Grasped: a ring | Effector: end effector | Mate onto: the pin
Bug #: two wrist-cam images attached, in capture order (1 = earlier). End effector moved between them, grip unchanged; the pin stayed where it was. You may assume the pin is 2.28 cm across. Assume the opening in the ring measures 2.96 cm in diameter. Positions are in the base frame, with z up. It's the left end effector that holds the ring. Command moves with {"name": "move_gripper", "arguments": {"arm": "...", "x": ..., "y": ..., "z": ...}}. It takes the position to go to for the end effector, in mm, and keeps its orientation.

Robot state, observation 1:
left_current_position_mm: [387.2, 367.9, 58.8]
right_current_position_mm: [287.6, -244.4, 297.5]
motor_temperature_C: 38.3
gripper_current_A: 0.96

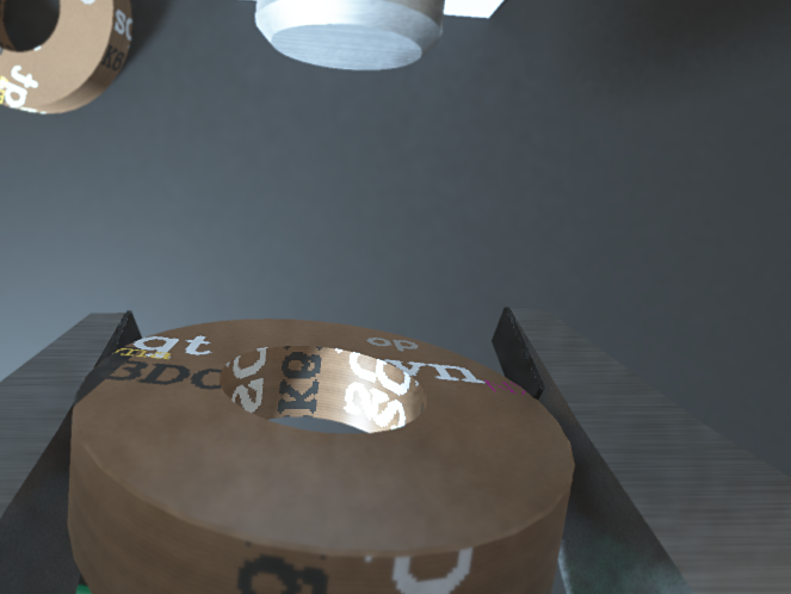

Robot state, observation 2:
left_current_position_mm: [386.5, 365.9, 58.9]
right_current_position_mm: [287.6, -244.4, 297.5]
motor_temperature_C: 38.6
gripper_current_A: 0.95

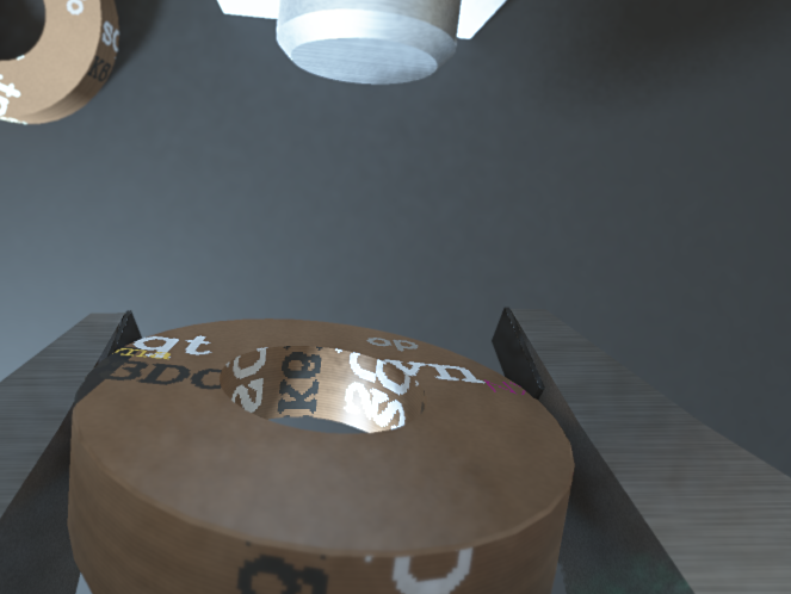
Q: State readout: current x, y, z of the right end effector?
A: [287.6, -244.4, 297.5]
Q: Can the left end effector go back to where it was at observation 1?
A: {"name": "move_gripper", "arguments": {"arm": "left", "x": 387.2, "y": 367.9, "z": 58.8}}
